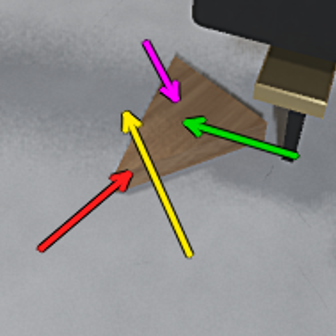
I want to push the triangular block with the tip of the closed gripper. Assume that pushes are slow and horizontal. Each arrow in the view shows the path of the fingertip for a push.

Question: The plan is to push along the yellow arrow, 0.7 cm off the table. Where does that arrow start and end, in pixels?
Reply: From (189, 254) to (126, 114)

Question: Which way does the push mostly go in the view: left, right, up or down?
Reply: up

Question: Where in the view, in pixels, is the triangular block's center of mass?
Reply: (186, 123)

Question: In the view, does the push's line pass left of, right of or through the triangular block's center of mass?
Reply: Left of it

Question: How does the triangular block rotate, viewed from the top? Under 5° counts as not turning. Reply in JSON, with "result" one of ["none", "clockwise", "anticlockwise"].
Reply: {"result": "clockwise"}
